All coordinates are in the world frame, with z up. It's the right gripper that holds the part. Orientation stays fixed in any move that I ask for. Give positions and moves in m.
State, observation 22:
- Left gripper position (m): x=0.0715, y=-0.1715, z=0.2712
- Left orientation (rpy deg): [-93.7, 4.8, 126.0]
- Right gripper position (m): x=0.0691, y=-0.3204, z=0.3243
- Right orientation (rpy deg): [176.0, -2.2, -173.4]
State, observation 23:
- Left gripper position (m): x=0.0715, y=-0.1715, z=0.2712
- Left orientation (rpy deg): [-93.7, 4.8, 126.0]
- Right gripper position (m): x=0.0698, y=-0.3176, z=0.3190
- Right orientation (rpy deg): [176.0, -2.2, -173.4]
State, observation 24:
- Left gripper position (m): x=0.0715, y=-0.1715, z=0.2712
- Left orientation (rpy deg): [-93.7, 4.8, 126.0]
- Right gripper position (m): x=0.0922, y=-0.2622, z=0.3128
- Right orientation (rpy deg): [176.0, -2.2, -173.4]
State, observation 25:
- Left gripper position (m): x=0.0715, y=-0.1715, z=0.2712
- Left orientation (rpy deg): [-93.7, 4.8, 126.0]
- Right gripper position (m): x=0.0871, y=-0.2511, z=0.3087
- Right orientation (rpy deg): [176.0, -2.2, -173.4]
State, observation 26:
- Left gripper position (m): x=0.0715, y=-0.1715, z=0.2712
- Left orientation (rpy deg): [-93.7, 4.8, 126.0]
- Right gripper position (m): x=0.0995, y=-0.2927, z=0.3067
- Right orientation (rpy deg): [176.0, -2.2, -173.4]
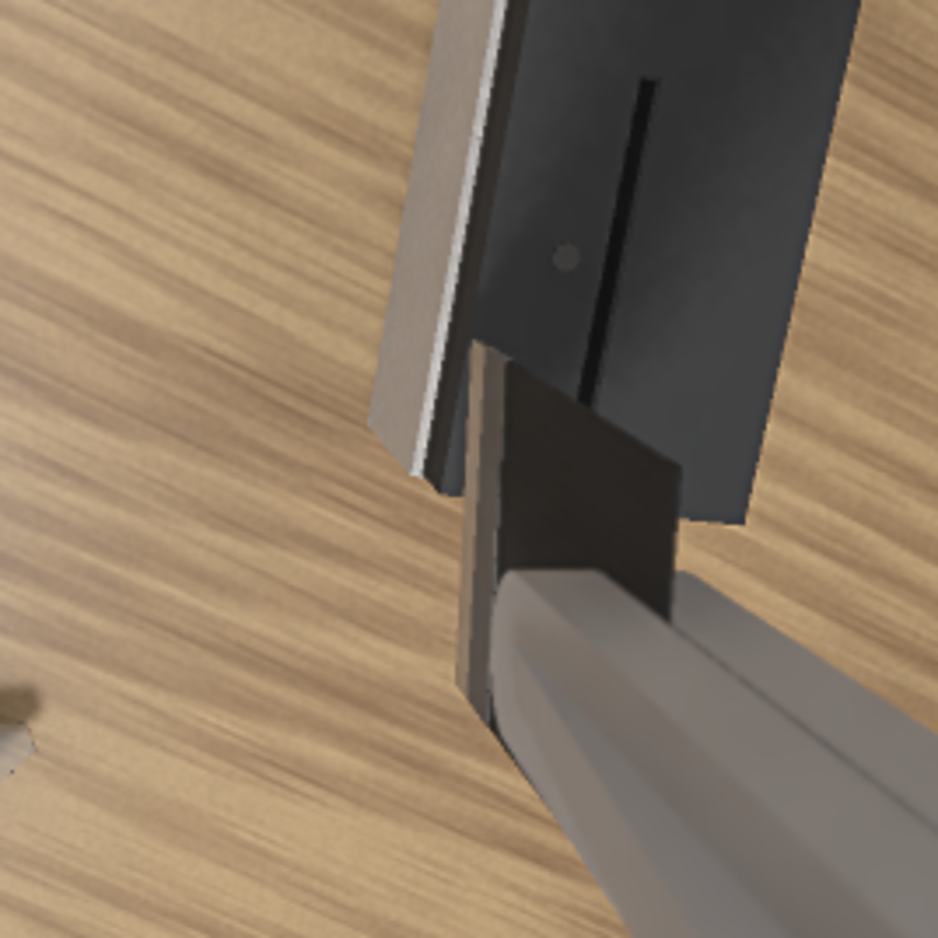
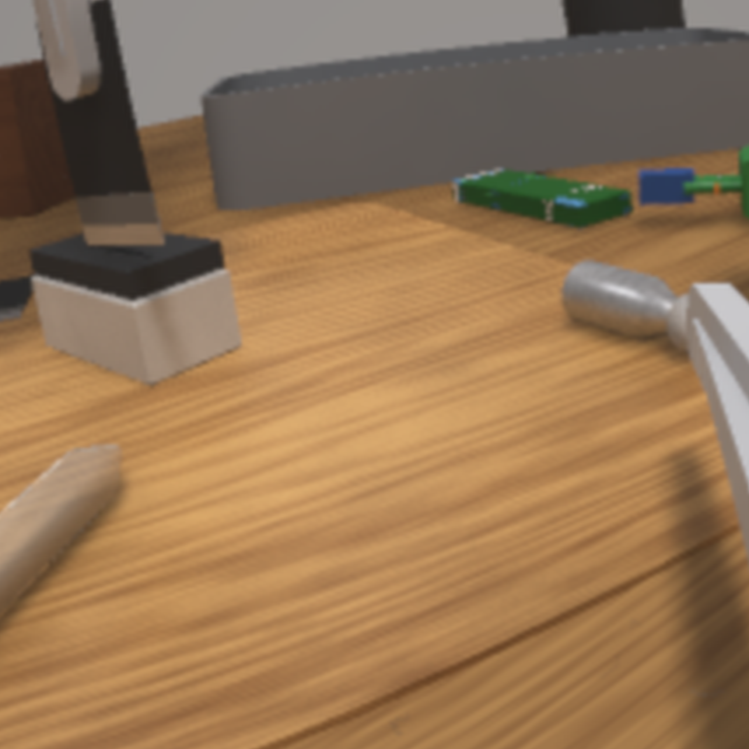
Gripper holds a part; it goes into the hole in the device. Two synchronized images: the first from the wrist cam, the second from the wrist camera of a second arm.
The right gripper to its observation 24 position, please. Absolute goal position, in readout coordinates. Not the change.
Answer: x=0.0922, y=-0.2622, z=0.3128

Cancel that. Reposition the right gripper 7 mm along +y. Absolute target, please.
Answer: x=0.0995, y=-0.2857, z=0.3067
